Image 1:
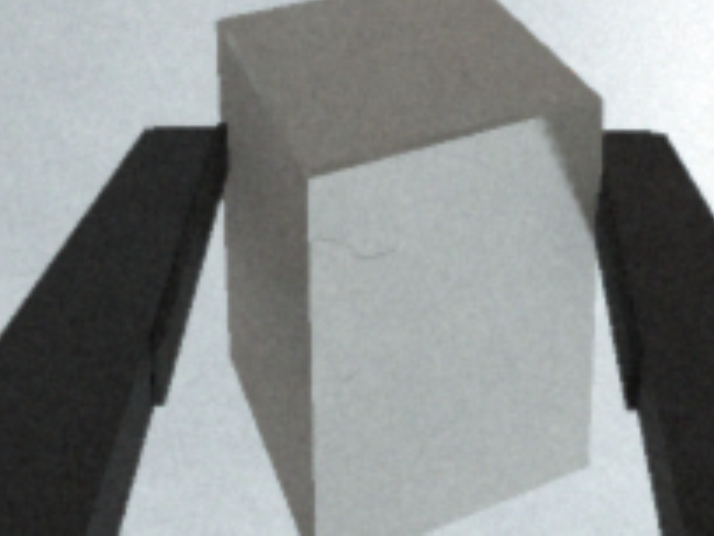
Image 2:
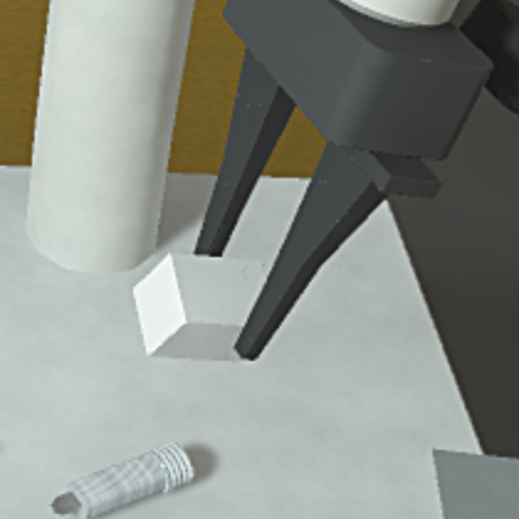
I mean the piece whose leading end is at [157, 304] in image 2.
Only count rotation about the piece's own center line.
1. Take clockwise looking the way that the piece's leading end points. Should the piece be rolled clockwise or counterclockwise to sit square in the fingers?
clockwise

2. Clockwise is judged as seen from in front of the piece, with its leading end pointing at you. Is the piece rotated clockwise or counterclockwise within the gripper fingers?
clockwise

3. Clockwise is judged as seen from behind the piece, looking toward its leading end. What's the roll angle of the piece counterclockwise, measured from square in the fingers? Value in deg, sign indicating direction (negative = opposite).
25

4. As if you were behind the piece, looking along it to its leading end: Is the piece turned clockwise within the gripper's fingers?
no

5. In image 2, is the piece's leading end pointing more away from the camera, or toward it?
toward
